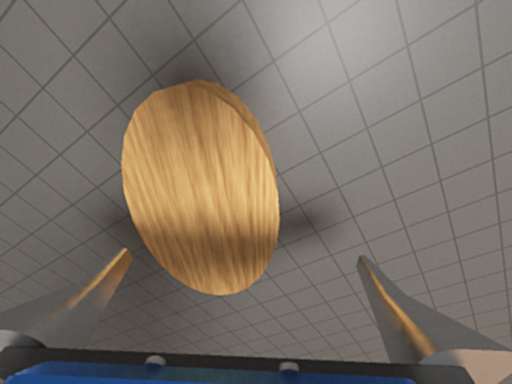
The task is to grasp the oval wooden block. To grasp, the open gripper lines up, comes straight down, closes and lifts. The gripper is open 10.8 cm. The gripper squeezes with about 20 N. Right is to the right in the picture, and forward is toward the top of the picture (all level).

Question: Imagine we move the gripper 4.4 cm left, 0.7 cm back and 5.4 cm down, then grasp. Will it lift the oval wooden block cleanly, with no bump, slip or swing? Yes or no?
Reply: No
